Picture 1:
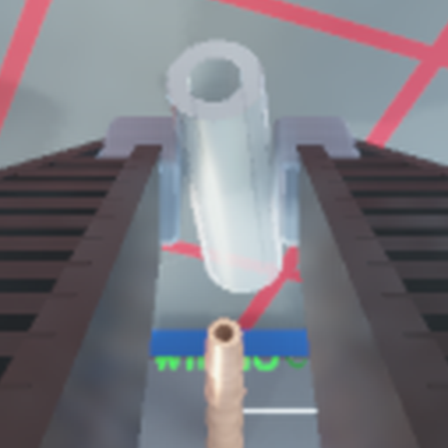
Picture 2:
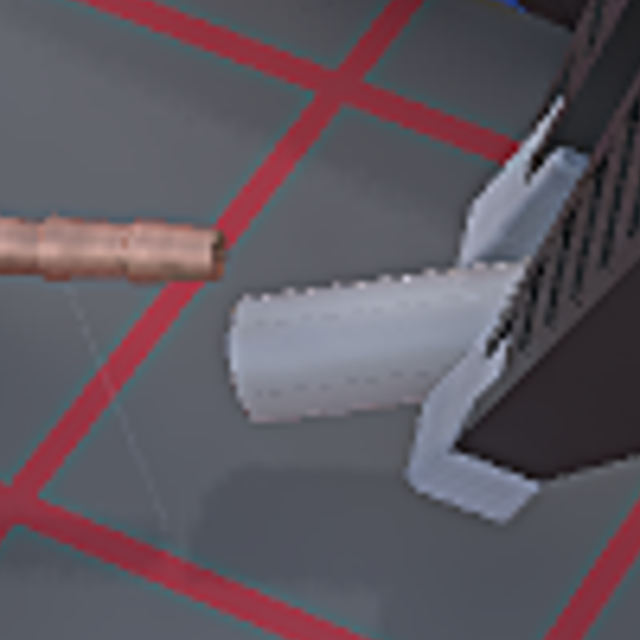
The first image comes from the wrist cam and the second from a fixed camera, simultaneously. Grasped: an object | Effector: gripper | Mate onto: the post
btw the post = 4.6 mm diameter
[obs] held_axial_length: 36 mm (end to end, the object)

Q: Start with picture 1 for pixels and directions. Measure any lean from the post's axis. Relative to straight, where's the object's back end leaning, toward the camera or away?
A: It's leaning toward the camera.
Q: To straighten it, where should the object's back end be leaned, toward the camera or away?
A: It should be leaned away from the camera.
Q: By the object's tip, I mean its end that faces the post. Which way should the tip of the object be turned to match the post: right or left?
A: Left
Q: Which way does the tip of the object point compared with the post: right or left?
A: Right
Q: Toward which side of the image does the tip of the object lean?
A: Right
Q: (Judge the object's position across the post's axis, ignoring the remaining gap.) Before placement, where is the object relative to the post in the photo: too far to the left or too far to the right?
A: It's too far to the right.
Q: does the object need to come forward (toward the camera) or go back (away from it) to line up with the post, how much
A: forward, 9 mm
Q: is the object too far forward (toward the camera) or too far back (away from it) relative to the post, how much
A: too far back, 9 mm
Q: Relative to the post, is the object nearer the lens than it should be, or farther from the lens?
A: Farther
